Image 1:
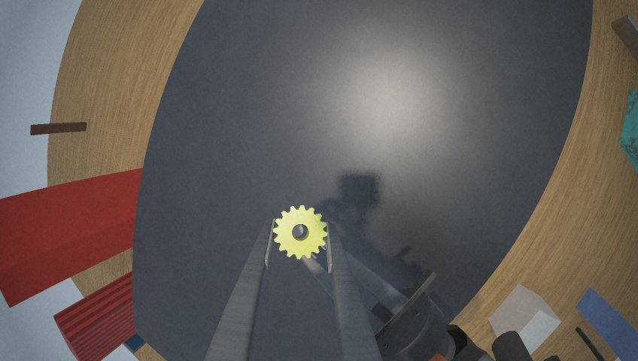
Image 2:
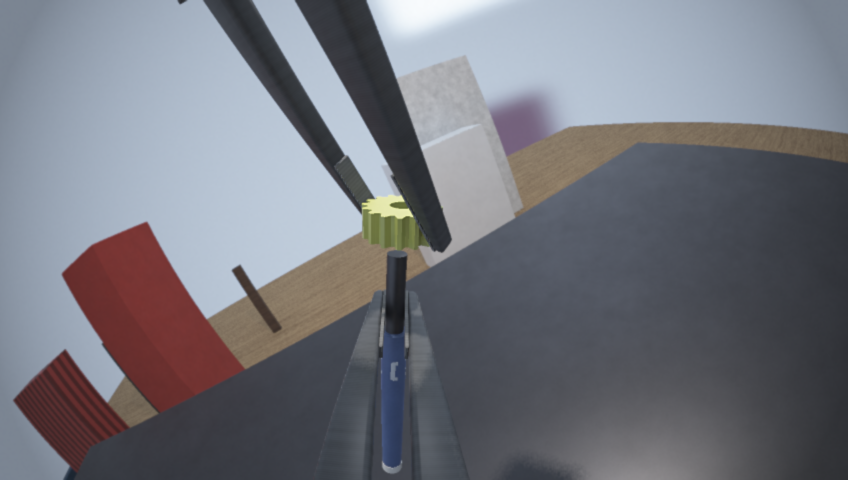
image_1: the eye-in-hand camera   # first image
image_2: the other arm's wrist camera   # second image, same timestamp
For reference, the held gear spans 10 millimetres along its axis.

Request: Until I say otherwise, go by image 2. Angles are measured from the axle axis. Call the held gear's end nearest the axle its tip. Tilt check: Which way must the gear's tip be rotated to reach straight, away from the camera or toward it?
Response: The tip must be rotated 5° toward the camera.
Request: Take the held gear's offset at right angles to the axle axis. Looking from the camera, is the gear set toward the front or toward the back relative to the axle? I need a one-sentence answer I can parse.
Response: It is set toward the front.
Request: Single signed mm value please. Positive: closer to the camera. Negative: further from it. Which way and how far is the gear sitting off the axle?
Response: 1.3
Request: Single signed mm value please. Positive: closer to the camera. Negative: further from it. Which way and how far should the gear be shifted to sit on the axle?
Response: -1.3
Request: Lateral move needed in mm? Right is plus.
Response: -1.2 mm
